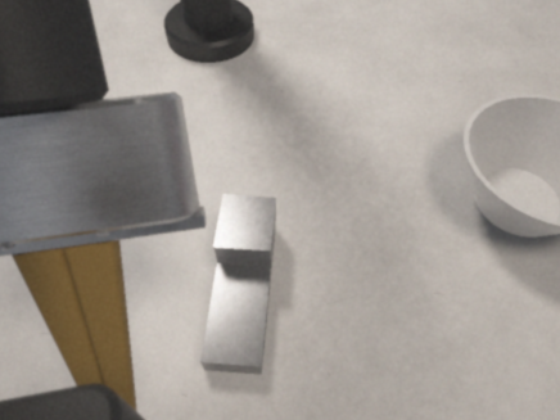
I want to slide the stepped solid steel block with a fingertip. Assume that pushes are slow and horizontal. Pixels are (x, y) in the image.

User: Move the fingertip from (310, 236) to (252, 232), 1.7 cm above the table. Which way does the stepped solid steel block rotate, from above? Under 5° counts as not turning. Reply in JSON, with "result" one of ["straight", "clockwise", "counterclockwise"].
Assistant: {"result": "counterclockwise"}
